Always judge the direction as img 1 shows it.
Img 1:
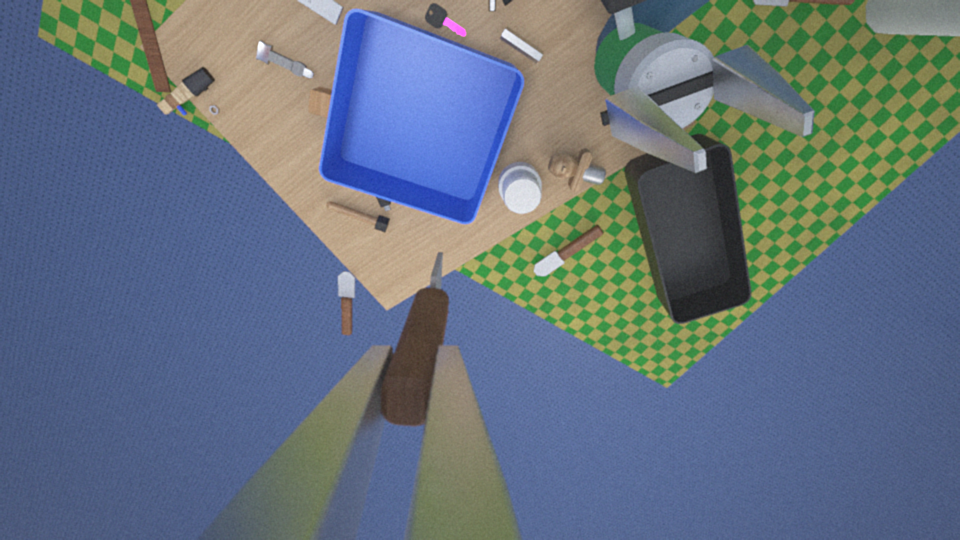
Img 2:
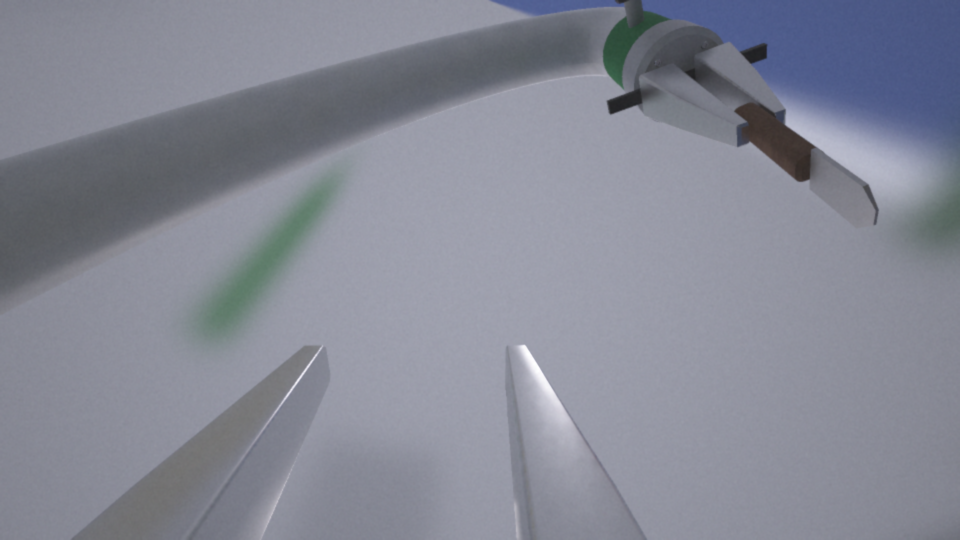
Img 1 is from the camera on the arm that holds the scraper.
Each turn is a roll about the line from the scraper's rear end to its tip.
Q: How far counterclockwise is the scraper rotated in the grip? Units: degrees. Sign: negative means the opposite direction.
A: -5
